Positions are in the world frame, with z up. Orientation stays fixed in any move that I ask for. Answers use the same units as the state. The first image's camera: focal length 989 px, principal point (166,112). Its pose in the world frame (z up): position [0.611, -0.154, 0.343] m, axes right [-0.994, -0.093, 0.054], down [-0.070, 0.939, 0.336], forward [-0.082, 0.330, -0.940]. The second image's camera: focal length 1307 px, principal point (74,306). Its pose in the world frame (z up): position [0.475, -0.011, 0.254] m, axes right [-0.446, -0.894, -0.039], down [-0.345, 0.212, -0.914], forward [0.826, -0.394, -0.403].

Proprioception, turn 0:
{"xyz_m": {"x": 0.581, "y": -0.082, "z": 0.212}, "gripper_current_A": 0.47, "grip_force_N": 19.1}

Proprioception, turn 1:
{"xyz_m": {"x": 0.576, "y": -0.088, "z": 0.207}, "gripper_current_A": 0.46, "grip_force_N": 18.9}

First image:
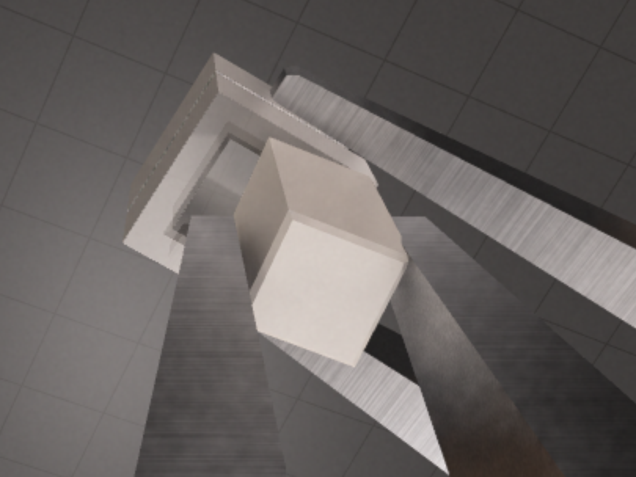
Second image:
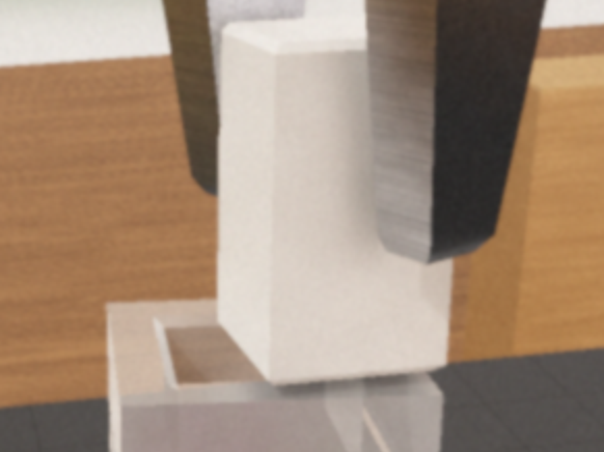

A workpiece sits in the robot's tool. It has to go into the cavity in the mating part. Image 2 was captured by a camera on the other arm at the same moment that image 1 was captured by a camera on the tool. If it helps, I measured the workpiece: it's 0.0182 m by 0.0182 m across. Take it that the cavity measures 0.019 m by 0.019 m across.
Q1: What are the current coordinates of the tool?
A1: {"x": 0.576, "y": -0.088, "z": 0.207}

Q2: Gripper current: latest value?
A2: 0.46 A

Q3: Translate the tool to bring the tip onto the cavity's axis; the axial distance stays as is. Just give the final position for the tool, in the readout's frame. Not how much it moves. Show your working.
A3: Now at {"x": 0.576, "y": -0.088, "z": 0.207}
Move by {"x": 0.008, "y": 0.003, "z": 0.000}
x: 0.576 + 0.008 = 0.584
y: -0.088 + 0.003 = -0.085
z: 0.207 + 0.000 = 0.207
=> {"x": 0.584, "y": -0.085, "z": 0.207}

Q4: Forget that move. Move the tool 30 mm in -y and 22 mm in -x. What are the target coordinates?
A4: {"x": 0.554, "y": -0.118, "z": 0.207}
